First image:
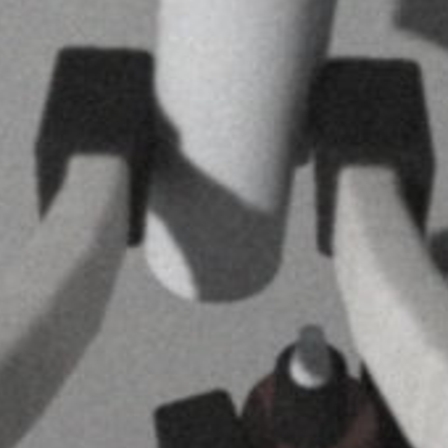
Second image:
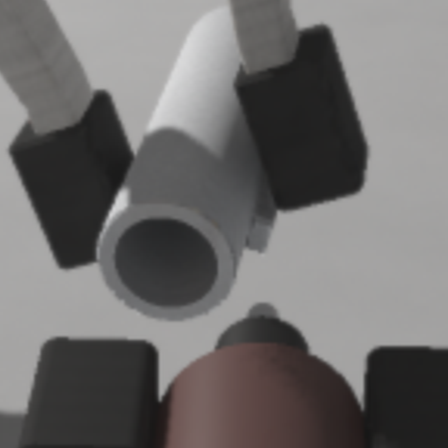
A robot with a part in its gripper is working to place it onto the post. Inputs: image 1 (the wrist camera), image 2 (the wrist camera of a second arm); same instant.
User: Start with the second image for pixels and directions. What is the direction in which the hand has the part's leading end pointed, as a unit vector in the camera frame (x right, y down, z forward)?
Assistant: [-0.16, 0.57, -0.80]
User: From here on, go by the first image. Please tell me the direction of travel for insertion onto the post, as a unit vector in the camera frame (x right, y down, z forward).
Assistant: [0.07, 0.75, 0.66]
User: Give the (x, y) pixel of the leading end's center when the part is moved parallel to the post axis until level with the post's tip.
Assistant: (219, 335)
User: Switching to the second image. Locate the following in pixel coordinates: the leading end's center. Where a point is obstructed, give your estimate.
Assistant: (165, 263)
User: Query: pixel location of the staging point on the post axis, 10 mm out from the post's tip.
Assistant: (264, 258)
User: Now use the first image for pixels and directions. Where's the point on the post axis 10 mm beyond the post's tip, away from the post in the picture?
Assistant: (312, 274)
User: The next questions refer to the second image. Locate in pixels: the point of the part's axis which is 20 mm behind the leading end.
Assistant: (199, 169)
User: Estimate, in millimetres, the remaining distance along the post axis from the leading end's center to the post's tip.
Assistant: 13.8 mm
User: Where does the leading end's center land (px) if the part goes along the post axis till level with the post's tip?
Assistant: (155, 341)
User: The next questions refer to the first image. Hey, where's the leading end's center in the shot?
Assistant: (213, 253)
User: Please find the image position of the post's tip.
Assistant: (311, 333)
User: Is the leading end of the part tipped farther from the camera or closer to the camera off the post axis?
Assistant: Closer
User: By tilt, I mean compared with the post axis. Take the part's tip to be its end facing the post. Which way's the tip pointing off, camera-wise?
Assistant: Toward the camera.
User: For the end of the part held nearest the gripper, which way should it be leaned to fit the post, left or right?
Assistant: left
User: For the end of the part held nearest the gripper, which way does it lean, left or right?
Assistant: right
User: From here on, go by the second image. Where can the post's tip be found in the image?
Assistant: (263, 315)
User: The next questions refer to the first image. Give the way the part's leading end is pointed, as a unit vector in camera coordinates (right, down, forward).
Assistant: [-0.05, 0.77, 0.64]
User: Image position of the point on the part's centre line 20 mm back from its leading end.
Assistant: (229, 107)
